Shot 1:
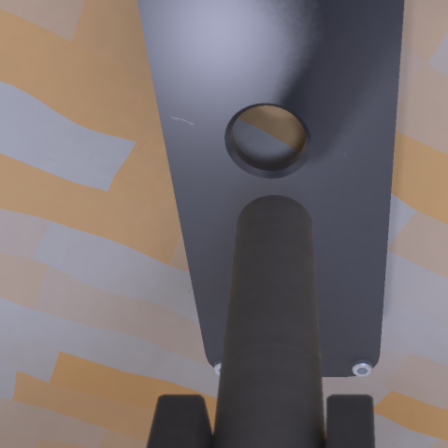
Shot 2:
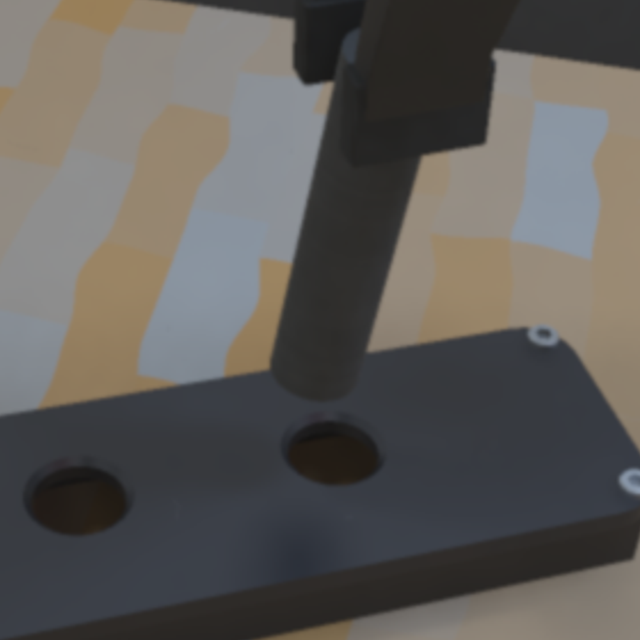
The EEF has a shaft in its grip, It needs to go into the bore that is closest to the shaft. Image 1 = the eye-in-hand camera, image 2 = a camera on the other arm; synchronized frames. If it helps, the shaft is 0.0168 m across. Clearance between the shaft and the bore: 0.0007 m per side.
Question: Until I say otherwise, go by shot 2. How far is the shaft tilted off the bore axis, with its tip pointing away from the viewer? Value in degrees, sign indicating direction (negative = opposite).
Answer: 1

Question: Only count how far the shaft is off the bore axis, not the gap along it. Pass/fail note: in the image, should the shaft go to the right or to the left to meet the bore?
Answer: To the right

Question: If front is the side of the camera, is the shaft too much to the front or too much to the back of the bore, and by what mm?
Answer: Too much to the front, 5.3 mm.

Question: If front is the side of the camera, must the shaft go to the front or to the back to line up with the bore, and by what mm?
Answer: To the back, 5.3 mm.

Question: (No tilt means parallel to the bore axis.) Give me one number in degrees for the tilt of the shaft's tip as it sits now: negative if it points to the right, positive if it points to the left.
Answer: +7°

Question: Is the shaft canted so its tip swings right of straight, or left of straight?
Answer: Left
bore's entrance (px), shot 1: (268, 142)
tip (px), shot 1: (274, 228)
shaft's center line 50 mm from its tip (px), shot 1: (270, 394)
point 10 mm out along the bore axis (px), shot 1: (264, 165)
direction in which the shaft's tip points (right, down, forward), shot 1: [-0.06, -0.59, 0.81]
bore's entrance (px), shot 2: (333, 447)
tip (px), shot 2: (314, 369)
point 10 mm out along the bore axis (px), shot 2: (337, 410)
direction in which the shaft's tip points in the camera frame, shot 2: [-0.17, 0.68, 0.71]
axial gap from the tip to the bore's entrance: 24.8 mm
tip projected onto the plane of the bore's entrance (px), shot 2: (305, 464)
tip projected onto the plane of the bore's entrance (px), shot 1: (281, 166)

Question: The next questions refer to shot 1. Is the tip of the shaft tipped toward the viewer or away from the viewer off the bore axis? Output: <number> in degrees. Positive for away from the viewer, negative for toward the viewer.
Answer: 6
